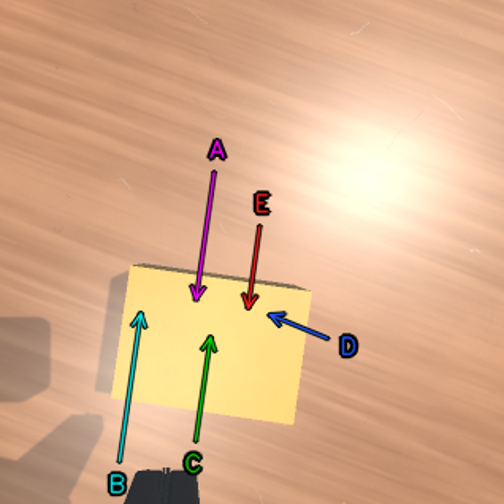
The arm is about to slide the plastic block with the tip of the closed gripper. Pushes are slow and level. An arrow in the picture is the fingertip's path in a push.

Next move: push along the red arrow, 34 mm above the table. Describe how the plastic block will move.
It slides, and turns clockwise by about 10° (seen from above).
